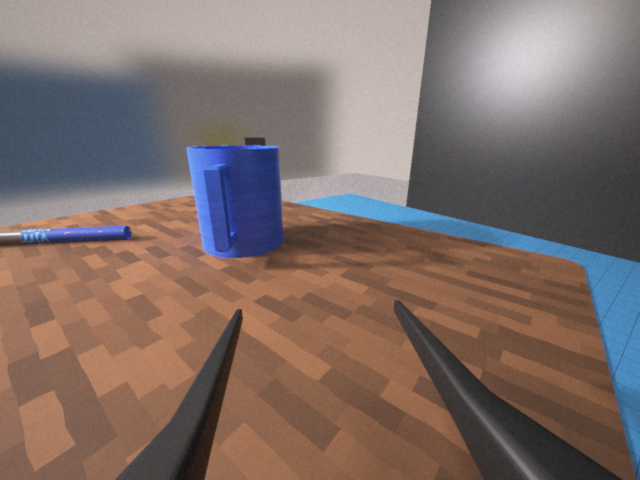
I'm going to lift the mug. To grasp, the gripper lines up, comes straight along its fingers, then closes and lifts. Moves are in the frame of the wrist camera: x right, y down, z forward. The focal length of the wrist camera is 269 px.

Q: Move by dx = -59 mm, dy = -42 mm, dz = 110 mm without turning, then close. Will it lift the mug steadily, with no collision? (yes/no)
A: no

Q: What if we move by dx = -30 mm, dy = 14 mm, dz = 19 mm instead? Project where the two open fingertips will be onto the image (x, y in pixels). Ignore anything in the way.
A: [190, 331] and [323, 323]

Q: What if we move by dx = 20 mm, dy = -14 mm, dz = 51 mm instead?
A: [299, 267] and [403, 263]

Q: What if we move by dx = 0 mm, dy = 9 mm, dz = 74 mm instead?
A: [273, 297] and [365, 292]

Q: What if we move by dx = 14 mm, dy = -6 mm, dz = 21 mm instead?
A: [282, 289] and [409, 283]
